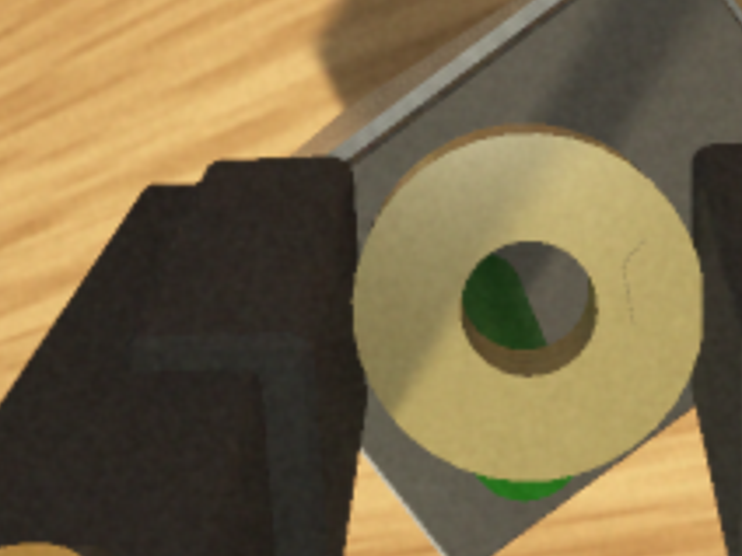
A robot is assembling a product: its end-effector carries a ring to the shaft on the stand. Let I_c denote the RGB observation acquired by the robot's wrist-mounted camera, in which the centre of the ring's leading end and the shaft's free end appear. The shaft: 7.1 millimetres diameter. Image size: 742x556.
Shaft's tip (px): (525,444)
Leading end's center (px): (524,287)
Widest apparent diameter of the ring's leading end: 328 px
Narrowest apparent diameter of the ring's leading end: 322 px
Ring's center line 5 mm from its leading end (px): (527,300)
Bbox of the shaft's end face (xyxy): [466, 386, 583, 501]
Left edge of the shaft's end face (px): (466,445)
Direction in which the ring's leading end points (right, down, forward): [-0.02, -0.12, 0.99]
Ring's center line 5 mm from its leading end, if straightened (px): (530,302)
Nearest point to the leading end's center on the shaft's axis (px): (527,450)
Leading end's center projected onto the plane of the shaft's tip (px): (522,282)
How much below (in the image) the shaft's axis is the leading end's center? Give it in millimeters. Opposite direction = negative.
-9.9
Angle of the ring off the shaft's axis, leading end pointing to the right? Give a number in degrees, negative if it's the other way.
2.5
